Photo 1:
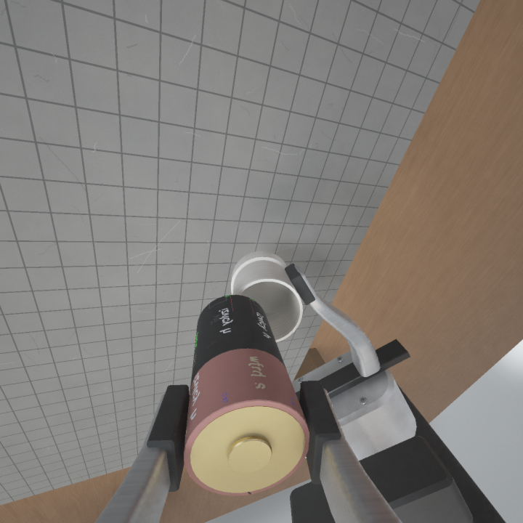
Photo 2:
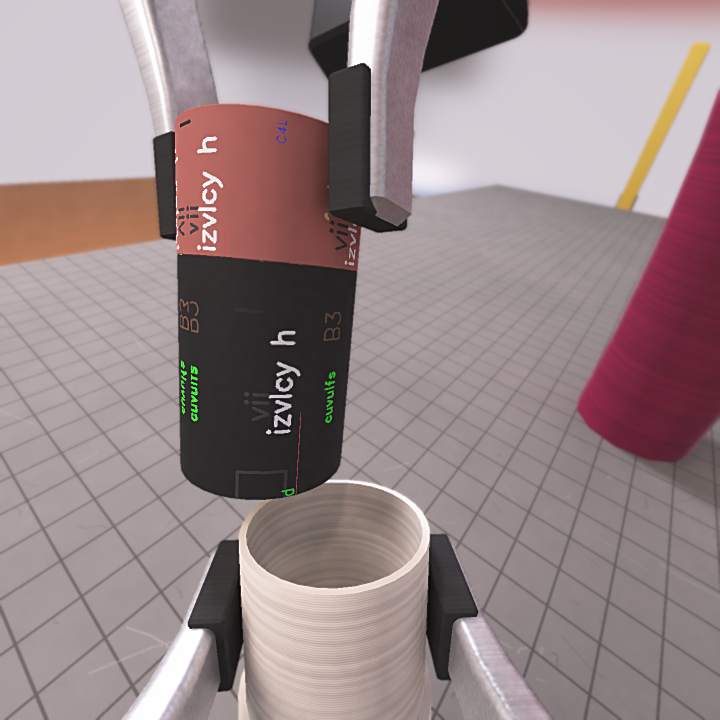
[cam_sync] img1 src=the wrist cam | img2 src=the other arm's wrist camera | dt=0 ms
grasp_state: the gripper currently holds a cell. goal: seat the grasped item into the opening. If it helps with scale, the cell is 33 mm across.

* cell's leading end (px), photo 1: [232, 326]
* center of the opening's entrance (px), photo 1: [267, 312]
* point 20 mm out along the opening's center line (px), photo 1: [270, 333]
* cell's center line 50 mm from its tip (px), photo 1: [244, 415]
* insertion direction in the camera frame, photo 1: [-0.05, -0.29, 0.96]
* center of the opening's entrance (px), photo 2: [335, 523]
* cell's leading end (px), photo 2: [264, 456]
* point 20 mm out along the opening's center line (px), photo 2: [334, 426]
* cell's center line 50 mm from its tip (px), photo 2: [274, 210]
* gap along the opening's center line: 10.9 mm
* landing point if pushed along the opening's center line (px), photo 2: [266, 503]
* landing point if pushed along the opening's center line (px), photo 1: [233, 315]

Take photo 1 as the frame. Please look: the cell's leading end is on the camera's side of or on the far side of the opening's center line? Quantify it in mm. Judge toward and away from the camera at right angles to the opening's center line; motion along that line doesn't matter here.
far side, 0.3 mm

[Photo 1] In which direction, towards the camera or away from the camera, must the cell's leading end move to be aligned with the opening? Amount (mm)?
towards, 0.3 mm

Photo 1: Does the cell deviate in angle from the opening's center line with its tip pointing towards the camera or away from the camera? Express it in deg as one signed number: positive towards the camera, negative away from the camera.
+1.5

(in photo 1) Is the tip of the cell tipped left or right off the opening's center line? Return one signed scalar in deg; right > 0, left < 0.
-6.1
